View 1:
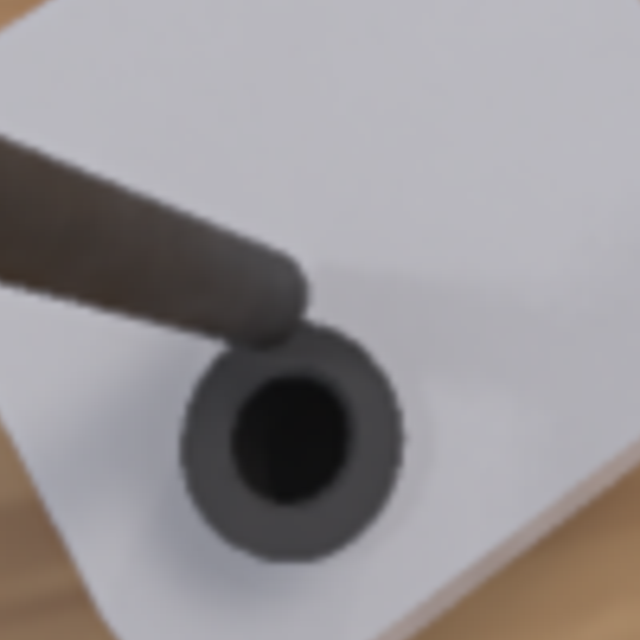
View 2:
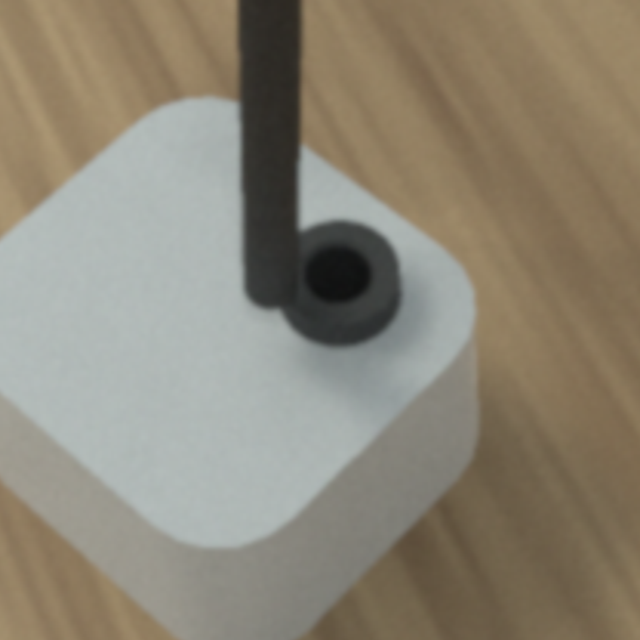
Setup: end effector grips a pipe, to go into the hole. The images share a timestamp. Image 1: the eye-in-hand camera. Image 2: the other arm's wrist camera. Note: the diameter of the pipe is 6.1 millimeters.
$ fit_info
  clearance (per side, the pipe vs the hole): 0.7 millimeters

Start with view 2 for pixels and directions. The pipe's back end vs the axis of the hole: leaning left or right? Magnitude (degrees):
right, 3 deg
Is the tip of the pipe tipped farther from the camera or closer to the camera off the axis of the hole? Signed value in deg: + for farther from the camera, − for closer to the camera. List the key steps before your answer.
If it were straight, the pipe would be seen about 34° from end-on
It's seen about 27° from end-on
Its back end leans 34 - 27 = 7° closer to the camera, so its tip points farther from the camera
=> 7
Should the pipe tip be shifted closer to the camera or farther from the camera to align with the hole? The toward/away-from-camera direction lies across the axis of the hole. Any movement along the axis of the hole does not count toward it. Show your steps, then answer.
Tip at (270, 284), hole at (338, 271)
Gap along the axis ≈ 3.0 mm
Pushed straight in, it lands at (272, 300)
Its miss has a component of 21.3 px closer to the camera
Scale that way ≈ 7.7 px/mm
Offset = 21.3 / 7.7 = 2.8 mm
=> farther
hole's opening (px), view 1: (289, 437)
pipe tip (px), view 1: (262, 298)
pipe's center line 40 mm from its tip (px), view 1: (54, 229)
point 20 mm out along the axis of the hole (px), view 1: (249, 408)
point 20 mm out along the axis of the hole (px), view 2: (328, 163)
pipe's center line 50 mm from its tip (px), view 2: (269, 41)
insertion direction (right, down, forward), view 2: [0.08, 0.68, 0.73]
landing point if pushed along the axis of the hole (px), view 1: (268, 305)
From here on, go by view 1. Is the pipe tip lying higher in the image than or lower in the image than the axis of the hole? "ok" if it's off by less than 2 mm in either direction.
higher
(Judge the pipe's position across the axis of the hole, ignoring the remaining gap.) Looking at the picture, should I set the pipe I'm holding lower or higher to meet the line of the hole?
lower
